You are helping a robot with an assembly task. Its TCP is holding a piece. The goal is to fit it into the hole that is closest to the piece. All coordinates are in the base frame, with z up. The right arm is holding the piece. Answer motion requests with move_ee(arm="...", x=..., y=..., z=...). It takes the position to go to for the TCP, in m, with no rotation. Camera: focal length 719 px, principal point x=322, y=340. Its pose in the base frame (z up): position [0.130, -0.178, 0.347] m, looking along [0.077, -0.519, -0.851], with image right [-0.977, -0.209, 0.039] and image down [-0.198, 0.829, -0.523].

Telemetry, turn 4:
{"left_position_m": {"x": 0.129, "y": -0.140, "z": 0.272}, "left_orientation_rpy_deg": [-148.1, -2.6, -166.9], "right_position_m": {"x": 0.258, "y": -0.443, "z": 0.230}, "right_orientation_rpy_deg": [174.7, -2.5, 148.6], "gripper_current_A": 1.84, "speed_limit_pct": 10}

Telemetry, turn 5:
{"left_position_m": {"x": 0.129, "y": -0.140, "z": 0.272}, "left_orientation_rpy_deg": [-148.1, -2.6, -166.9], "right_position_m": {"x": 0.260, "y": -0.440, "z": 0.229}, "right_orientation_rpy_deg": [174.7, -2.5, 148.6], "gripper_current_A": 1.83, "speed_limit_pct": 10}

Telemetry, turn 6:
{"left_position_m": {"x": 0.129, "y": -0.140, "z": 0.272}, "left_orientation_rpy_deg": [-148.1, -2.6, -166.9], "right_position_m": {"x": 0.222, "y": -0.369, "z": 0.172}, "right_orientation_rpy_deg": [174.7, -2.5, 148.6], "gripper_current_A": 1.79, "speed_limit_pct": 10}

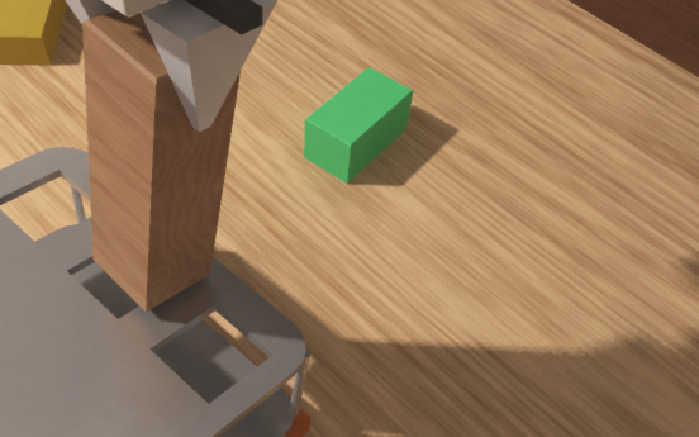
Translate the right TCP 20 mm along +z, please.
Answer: move_ee(arm="right", x=0.222, y=-0.369, z=0.192)

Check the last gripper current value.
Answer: 1.79 A

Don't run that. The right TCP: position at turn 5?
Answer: {"x": 0.260, "y": -0.440, "z": 0.229}

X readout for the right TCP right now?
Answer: 0.222

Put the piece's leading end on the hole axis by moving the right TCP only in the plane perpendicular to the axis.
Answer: move_ee(arm="right", x=0.234, y=-0.365, z=0.173)
